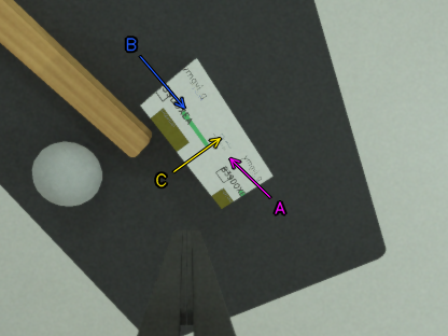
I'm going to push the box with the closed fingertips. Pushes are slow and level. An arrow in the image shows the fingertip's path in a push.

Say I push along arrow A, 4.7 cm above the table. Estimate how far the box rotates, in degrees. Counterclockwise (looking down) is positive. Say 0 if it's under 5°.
0
